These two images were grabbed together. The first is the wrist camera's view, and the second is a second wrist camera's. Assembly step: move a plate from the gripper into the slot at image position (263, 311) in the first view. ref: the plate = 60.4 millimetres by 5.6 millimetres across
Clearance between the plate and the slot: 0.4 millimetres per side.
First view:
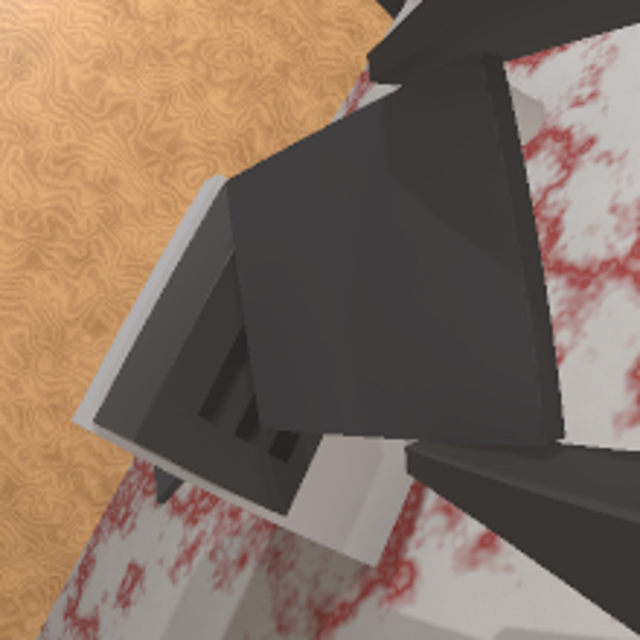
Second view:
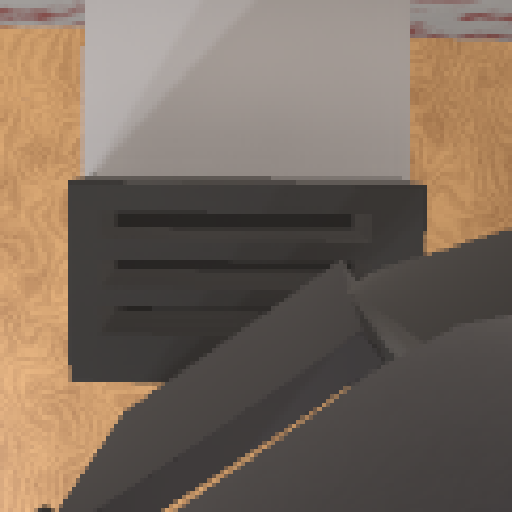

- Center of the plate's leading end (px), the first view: [251, 302]
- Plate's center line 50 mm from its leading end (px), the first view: [387, 272]
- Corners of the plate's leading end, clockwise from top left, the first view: [225, 181], [244, 180], [279, 423], [260, 428]
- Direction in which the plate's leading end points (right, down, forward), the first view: [-0.57, 0.12, 0.81]
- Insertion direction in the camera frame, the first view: [-0.55, 0.06, 0.84]
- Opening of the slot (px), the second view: [234, 322]
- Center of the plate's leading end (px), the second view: [237, 347]
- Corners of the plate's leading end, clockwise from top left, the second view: [124, 411], [340, 259], [355, 279], [138, 430]
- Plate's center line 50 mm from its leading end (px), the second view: [218, 405]
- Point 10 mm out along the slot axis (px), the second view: [234, 330]
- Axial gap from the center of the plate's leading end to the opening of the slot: 3.2 mm
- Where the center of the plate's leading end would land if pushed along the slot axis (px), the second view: [237, 344]
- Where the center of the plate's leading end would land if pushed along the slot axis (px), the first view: [245, 303]
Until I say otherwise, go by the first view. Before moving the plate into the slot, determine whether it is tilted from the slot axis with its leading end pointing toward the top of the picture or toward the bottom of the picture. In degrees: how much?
Down, 3.4°
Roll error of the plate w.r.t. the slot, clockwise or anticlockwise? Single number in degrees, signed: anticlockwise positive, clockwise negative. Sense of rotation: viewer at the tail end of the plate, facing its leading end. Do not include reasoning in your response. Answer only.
37.1
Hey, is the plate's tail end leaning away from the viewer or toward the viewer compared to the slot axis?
Away
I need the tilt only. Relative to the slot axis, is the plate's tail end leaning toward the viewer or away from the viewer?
Away
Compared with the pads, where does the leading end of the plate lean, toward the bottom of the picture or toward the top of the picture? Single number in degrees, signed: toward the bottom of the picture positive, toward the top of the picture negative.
5.2
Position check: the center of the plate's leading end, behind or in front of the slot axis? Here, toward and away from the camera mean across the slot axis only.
In front
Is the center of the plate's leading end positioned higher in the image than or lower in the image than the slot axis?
Higher
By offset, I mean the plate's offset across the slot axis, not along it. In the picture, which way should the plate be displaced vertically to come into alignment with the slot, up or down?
Down
